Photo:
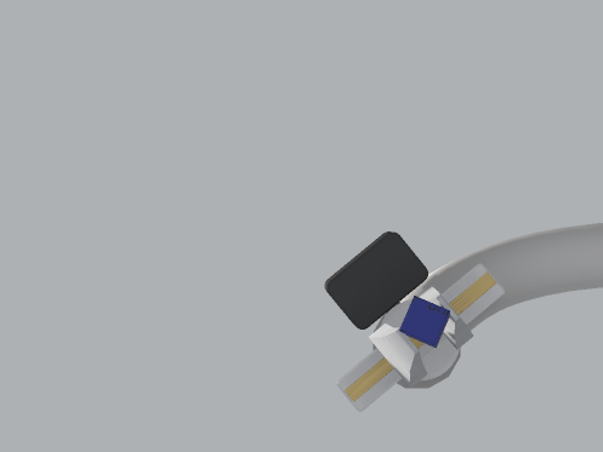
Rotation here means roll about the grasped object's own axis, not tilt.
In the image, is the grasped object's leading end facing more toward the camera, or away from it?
toward
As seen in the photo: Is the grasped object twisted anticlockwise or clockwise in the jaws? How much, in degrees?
anticlockwise, 26.5°
